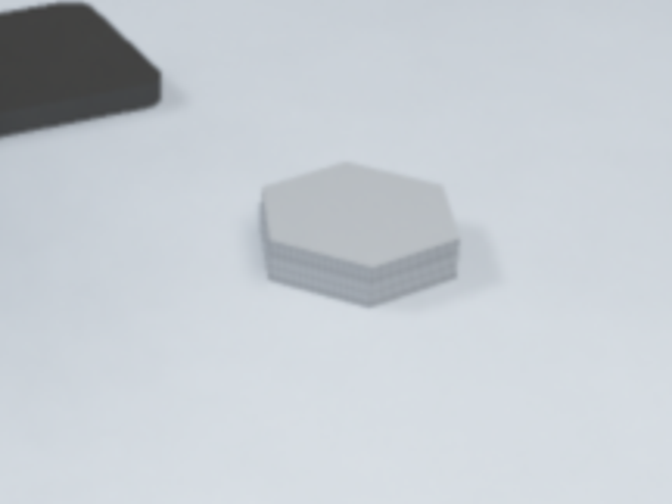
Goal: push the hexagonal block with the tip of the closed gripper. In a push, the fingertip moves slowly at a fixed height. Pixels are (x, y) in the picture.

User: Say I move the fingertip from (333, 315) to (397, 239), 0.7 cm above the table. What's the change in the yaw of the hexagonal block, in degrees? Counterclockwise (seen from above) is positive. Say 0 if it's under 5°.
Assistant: 36
